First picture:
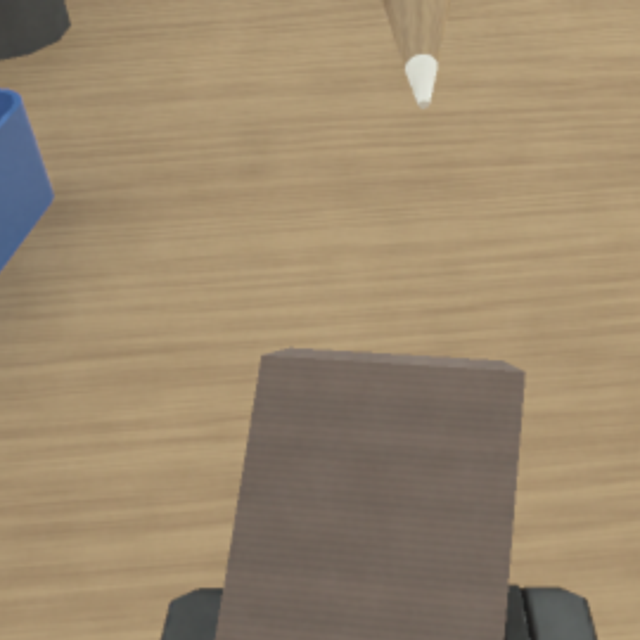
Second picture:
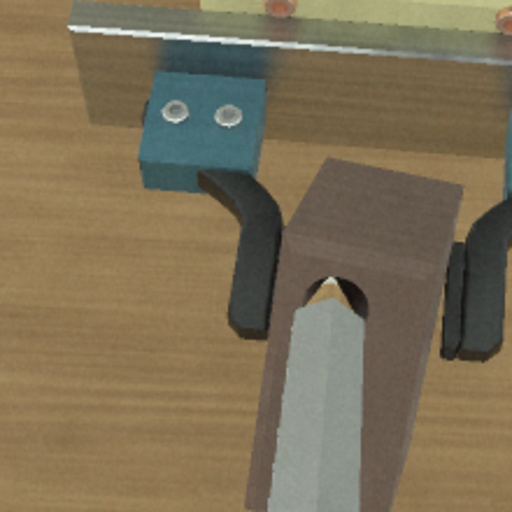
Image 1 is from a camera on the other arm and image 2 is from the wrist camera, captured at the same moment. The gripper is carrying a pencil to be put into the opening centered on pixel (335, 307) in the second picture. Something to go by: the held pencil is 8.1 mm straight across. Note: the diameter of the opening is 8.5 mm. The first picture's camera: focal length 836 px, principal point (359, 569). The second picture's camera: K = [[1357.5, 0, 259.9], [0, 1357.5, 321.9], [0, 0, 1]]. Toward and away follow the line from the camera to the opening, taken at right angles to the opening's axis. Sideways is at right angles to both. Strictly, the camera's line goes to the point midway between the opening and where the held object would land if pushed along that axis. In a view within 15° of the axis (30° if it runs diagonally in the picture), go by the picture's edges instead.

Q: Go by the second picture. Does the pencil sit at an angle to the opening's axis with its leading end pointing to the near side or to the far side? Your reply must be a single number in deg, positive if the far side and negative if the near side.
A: 4
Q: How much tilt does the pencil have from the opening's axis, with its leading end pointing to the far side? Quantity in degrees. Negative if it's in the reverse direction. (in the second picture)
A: 4
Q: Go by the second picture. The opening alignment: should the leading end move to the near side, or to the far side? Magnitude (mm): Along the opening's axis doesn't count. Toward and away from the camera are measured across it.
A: 12.2 mm to the far side
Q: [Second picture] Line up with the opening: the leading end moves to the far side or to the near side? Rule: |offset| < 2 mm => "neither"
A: Far side
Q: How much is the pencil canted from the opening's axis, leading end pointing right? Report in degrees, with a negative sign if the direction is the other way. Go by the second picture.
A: -8
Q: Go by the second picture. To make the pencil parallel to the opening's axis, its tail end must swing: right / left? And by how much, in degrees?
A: 8° left
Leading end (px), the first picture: (423, 104)
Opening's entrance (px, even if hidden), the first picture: (418, 391)
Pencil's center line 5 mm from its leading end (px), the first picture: (420, 47)
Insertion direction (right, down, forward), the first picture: [-0.12, 0.97, -0.23]
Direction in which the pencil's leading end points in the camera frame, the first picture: [0.04, 0.98, -0.21]
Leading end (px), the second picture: (331, 280)
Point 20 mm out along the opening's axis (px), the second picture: (301, 385)
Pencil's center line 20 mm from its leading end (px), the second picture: (324, 365)
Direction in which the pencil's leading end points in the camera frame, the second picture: [0.08, -0.44, 0.90]
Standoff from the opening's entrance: 17.2 mm
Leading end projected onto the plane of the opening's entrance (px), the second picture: (359, 220)
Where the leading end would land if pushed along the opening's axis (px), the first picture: (398, 311)
